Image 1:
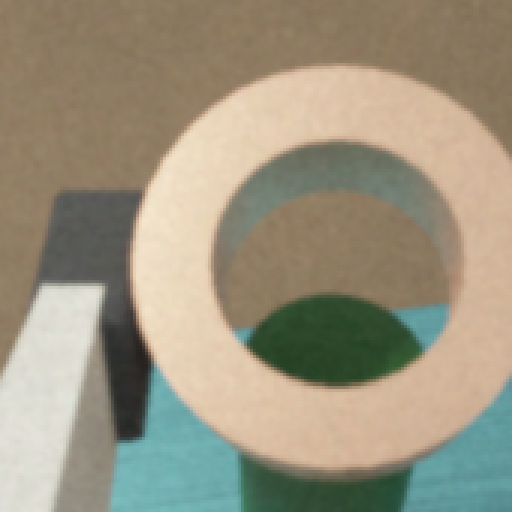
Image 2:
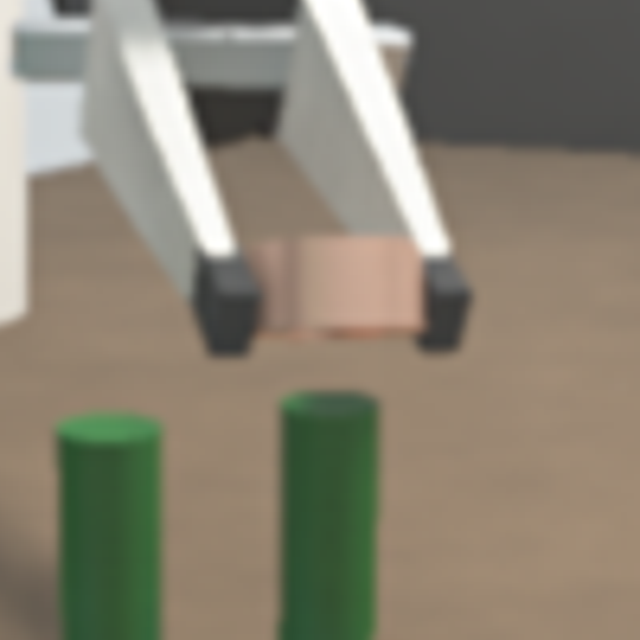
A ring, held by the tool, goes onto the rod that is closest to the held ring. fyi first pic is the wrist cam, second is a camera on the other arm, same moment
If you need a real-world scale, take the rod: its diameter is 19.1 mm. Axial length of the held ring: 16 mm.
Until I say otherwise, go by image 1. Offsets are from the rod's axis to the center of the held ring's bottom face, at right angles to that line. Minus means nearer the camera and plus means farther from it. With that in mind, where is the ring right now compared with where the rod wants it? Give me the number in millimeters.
+2 mm
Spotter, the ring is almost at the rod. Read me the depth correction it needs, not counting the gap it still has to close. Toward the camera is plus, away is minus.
+2 mm
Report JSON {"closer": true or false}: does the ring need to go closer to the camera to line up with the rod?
{"closer": true}
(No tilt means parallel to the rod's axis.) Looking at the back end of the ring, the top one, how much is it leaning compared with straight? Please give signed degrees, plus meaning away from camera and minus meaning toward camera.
-16°
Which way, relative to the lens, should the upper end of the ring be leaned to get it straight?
Away from the lens
